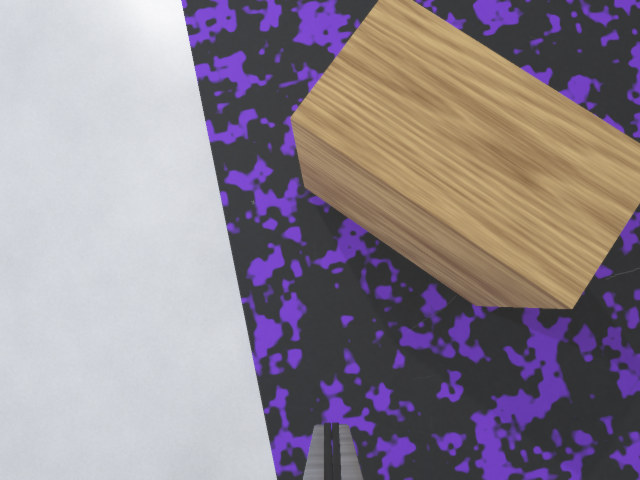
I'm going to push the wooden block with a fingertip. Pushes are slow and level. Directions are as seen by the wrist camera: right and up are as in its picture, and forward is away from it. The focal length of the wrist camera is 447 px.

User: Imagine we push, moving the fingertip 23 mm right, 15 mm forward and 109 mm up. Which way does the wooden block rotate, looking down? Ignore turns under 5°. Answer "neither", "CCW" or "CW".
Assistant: CW

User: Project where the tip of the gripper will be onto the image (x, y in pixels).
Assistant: (401, 84)

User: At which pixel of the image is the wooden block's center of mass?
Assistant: (440, 177)
